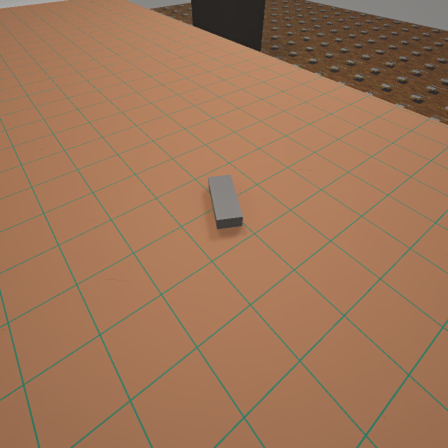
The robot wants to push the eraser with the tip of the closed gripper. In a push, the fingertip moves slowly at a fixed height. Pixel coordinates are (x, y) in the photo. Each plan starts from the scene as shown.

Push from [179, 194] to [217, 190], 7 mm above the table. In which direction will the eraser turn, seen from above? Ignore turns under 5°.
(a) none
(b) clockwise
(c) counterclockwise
b

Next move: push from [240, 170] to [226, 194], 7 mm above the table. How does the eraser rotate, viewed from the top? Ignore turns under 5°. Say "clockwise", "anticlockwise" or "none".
anticlockwise

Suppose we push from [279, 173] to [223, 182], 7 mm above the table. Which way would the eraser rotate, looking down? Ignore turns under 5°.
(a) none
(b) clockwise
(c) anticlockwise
c
